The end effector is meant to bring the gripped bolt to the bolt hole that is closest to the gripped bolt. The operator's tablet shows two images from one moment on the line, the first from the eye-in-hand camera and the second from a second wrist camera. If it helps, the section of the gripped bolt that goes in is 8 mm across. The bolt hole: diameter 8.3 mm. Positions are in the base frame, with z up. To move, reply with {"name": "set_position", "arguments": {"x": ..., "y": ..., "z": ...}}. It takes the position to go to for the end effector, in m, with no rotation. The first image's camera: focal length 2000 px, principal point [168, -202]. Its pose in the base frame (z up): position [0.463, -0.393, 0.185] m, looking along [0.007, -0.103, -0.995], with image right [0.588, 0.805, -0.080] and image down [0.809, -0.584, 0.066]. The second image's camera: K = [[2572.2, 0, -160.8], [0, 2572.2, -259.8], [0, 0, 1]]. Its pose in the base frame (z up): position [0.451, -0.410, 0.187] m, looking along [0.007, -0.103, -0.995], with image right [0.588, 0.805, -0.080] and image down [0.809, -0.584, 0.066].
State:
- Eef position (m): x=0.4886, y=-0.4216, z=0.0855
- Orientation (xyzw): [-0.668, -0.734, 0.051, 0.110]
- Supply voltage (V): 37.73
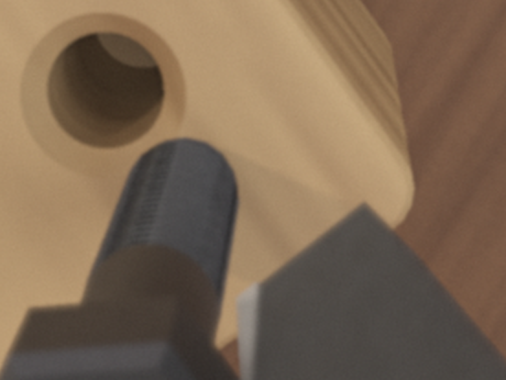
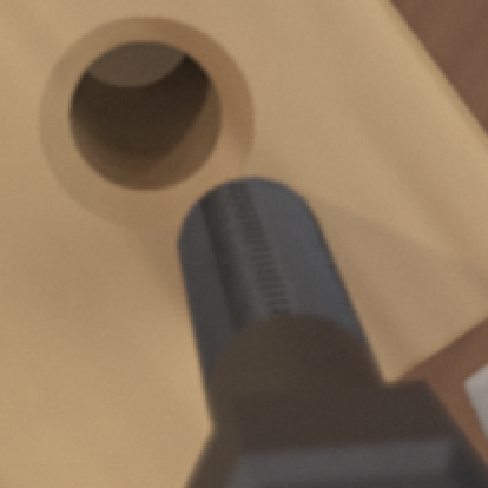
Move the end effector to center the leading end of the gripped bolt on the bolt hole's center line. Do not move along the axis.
{"name": "set_position", "arguments": {"x": 0.4800, "y": -0.4222, "z": 0.0855}}
